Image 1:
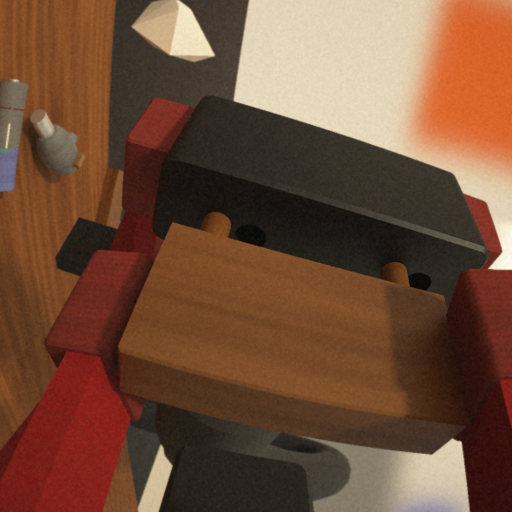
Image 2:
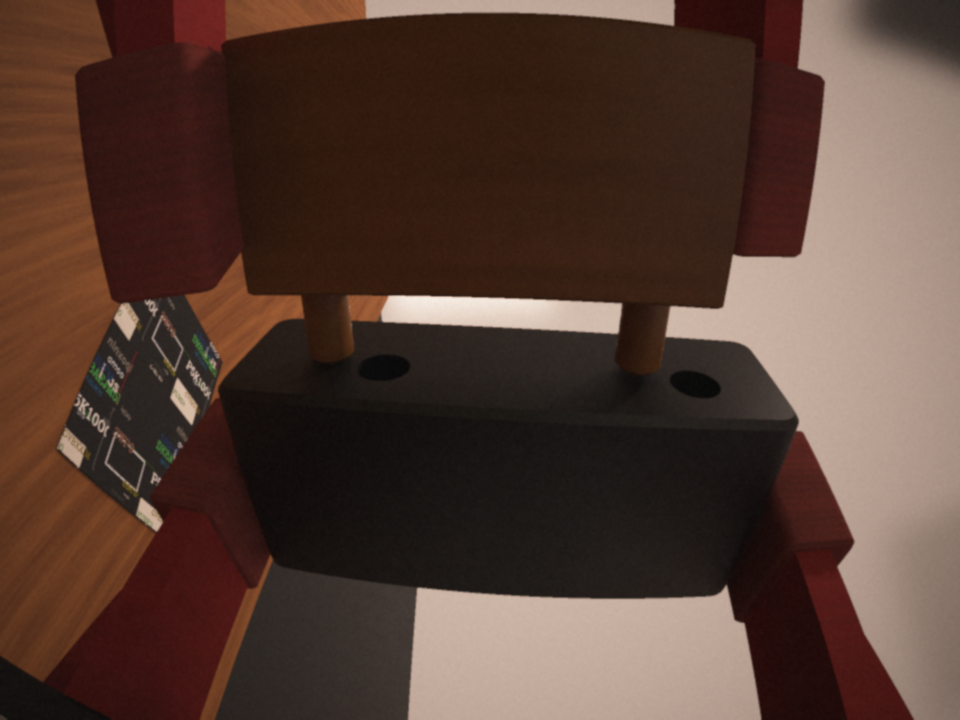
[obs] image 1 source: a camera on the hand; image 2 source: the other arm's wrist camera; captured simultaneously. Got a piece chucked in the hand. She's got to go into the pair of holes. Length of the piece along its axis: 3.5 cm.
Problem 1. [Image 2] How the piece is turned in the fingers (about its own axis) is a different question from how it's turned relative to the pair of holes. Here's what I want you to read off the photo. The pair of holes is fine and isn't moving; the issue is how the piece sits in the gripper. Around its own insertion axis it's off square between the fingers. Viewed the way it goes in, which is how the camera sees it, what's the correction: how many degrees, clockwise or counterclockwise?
16 degrees counterclockwise
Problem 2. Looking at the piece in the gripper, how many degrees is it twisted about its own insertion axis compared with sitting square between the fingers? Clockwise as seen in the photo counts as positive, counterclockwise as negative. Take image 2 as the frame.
16°
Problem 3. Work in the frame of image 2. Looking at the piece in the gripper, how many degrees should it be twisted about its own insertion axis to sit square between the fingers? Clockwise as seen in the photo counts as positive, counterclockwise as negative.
-16°
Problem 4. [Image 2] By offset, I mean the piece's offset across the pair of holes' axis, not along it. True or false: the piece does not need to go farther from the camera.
True
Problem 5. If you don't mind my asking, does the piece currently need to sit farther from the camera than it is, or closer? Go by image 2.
closer
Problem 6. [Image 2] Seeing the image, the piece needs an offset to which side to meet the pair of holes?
The right
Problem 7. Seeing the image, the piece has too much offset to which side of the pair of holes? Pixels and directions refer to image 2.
The left
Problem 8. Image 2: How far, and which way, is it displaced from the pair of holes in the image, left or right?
6.4 mm left
